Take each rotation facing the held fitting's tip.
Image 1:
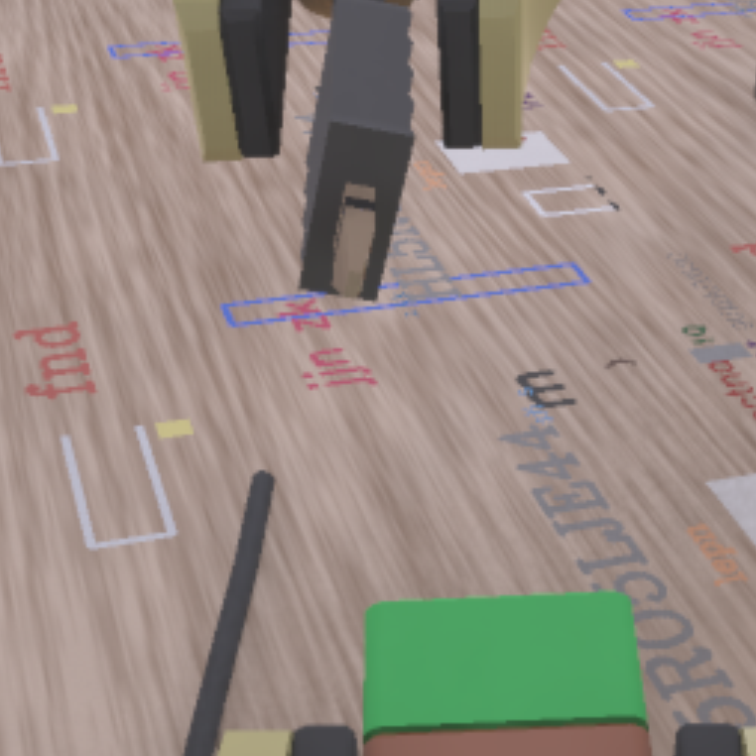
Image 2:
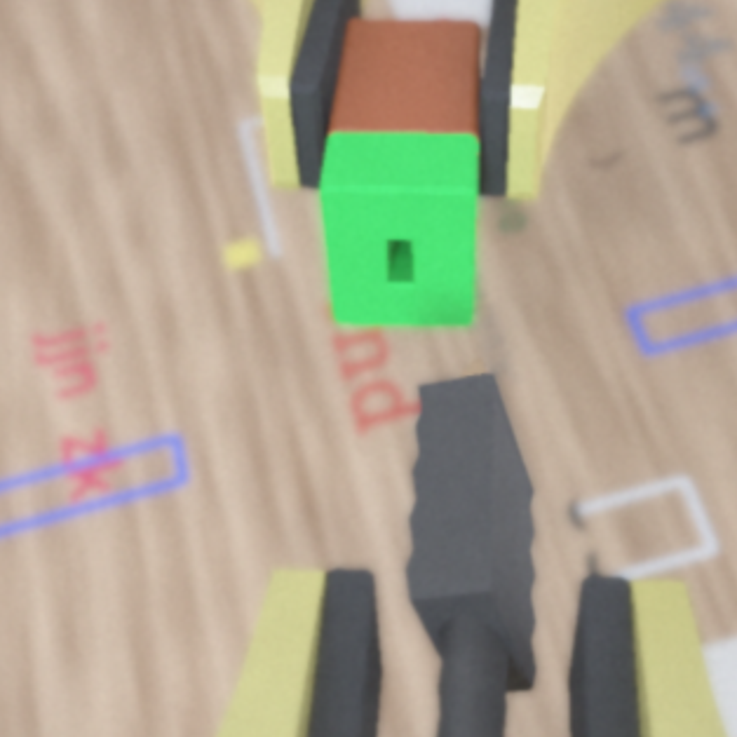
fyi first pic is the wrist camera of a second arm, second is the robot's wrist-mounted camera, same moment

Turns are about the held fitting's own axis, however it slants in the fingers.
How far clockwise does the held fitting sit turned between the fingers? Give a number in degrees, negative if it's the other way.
14.9

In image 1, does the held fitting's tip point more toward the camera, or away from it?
toward
